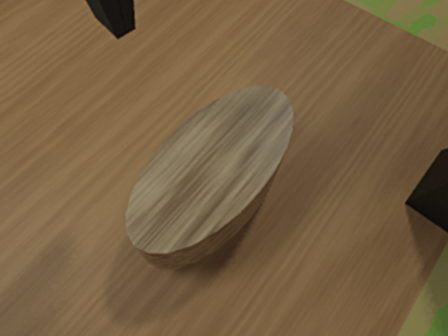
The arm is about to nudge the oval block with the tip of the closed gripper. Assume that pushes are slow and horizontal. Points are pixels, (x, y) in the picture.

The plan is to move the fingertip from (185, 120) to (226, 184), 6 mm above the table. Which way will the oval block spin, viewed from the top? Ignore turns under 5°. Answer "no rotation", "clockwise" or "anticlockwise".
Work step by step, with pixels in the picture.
In the picture, it goes mostly down.
The center of mass is at (214, 176). Projected to the push's height, it's at (214, 185).
The push's line passes right of the center of mass.
Pushing down, right of the center of mass, turns it clockwise.
Answer: clockwise
